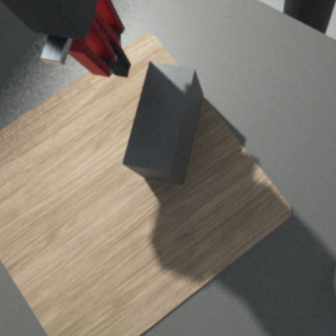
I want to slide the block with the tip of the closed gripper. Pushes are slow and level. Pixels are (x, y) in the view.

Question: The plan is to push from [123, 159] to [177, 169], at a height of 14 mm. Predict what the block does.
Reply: It slides, and turns counterclockwise by about 45° (seen from above).
